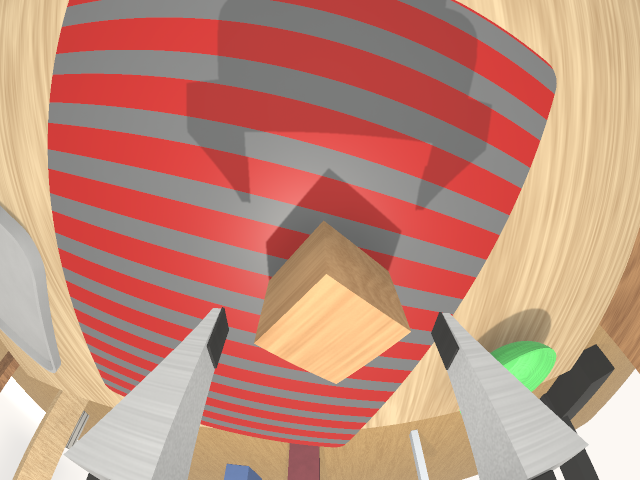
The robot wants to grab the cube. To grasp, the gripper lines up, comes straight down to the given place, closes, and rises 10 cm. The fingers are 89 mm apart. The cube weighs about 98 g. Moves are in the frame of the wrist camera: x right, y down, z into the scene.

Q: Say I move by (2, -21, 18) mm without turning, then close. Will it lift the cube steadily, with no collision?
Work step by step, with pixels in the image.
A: Open fingertips: (240, 265) and (426, 270)
Their height above the table: 39 mm
Way in: clear.
The fingers overlap it by 16 mm from their tips.
They meet a corner or a slope.
That's too steep for friction to hold.
Answer: No.

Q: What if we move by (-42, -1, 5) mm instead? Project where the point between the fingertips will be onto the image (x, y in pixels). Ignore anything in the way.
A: (238, 316)

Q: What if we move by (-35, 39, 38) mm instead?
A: (268, 367)

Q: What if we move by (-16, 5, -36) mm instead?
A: (284, 375)

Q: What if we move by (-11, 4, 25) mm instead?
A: (308, 316)
